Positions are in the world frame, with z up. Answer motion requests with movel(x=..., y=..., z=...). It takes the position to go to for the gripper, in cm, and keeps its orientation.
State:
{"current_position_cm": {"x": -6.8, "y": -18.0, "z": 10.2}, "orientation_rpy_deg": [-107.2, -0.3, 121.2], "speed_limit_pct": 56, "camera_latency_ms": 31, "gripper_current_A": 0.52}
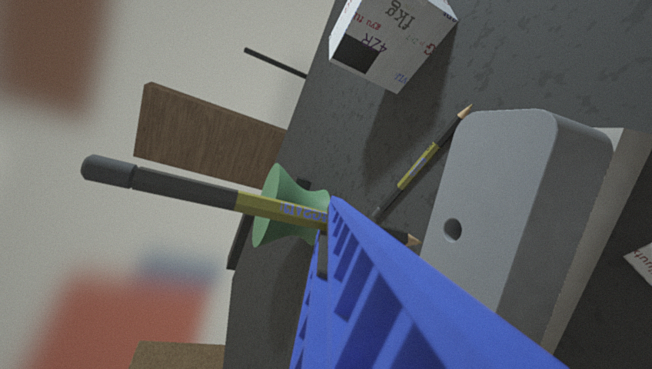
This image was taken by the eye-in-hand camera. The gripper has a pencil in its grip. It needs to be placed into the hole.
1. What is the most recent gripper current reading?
0.52 A
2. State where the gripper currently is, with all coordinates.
{"x": -6.8, "y": -18.0, "z": 10.2}
